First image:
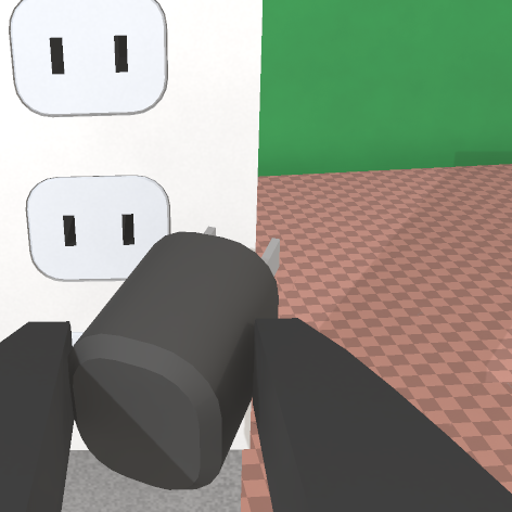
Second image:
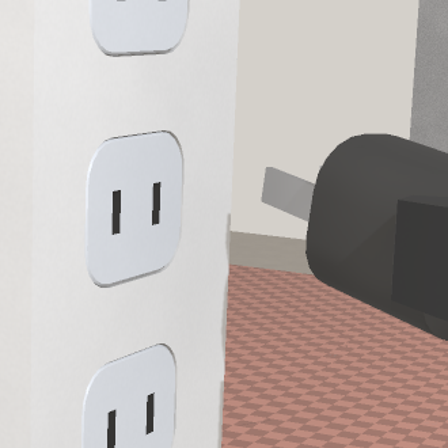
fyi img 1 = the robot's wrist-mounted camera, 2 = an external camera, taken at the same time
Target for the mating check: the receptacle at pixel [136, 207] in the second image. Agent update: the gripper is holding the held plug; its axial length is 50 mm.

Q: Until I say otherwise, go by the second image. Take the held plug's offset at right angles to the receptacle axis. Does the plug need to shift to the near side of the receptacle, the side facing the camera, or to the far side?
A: near

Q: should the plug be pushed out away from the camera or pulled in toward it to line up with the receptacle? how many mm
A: pulled in toward the camera, 28.6 mm

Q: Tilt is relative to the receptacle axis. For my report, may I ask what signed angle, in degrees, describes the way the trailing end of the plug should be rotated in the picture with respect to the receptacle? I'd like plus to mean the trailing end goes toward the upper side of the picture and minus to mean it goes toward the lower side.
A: +11°

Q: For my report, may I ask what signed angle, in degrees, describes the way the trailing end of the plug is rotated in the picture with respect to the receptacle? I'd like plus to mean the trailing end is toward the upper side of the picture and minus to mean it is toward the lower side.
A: -11°

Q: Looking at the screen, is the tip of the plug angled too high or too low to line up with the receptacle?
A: Too high

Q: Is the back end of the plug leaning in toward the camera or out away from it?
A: toward

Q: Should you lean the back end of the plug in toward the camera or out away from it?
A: away

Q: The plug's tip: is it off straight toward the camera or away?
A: Away, by 23°.

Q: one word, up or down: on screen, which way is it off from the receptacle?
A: up

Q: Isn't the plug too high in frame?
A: Yes

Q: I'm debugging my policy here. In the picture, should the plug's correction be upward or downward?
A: Downward
